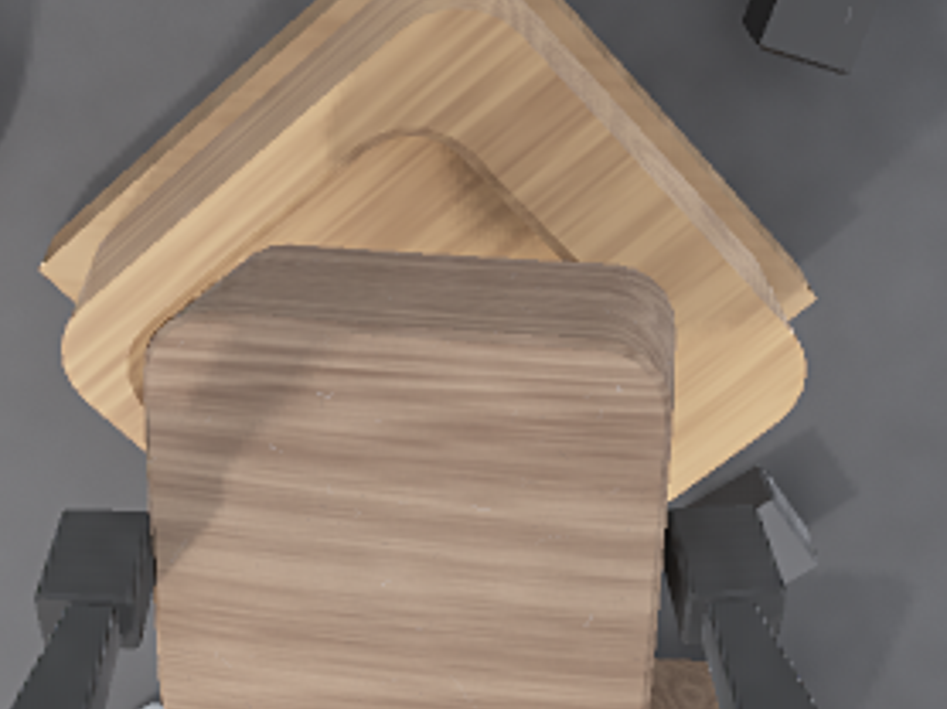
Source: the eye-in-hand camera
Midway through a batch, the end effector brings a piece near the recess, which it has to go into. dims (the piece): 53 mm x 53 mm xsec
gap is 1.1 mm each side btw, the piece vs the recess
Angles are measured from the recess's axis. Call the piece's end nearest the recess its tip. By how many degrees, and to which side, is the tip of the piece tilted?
11° to the right
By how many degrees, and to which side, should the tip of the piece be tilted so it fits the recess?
11° to the left
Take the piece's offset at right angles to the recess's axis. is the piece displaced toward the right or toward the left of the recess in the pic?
toward the right
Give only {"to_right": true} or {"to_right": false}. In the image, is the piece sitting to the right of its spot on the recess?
{"to_right": true}
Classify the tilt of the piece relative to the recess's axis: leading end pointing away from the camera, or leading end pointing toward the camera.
Away
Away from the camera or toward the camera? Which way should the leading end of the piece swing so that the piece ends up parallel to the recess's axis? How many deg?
Toward, 14°
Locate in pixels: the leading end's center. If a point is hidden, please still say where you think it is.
(444, 464)
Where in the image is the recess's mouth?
(400, 382)
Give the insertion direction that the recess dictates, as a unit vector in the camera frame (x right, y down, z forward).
[-0.04, -0.34, 0.94]
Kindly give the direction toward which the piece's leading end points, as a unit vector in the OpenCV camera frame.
[0.16, -0.12, 0.98]
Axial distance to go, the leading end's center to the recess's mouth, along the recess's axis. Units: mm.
24 mm
